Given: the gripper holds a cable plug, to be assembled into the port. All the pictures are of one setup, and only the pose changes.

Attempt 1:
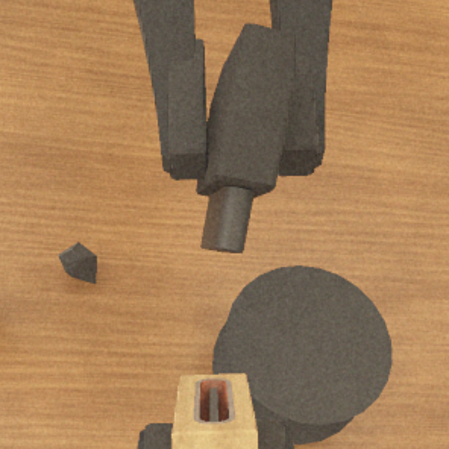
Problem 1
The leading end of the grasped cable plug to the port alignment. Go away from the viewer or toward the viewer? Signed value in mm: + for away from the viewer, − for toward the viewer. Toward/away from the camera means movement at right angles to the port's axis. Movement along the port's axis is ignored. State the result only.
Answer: -0.7
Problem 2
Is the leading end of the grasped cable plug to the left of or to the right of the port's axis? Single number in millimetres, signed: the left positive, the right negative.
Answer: -1.8
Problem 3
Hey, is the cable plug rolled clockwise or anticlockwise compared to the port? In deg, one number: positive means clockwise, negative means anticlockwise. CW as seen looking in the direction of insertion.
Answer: -6.3
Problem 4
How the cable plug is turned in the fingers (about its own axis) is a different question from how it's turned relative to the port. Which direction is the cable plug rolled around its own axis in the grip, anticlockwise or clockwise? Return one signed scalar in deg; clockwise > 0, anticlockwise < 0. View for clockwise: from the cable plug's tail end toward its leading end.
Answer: -6.6
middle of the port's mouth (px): [213, 398]
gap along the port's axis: 25.9 mm

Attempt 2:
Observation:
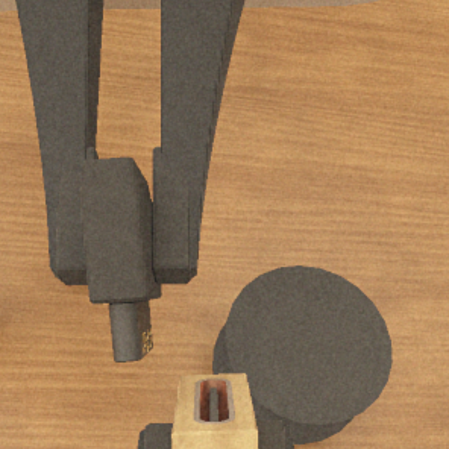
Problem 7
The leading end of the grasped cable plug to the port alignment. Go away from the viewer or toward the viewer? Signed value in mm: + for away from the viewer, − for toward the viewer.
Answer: -1.3
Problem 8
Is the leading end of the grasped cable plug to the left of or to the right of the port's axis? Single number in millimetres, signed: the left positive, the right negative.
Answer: +13.5
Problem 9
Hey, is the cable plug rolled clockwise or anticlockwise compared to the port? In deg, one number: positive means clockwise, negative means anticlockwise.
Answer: 0.0
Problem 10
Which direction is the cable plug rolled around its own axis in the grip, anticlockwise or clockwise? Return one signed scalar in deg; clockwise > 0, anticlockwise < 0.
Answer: +0.4
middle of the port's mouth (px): [213, 398]
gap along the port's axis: 8.5 mm

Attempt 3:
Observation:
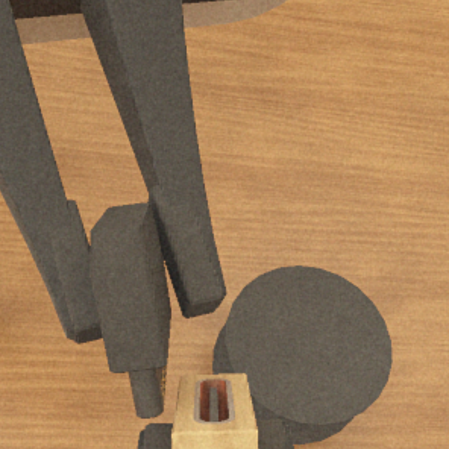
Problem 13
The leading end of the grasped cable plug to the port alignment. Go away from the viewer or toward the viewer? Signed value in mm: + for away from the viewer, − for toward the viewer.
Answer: -1.1
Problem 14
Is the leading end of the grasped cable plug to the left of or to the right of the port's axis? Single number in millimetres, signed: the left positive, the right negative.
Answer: +10.8
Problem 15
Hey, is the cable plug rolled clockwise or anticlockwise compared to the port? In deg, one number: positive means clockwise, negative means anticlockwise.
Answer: -1.0
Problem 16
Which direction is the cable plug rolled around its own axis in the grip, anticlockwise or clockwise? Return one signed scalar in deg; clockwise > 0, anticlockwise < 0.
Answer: +19.4
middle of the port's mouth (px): [213, 398]
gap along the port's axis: 1.9 mm
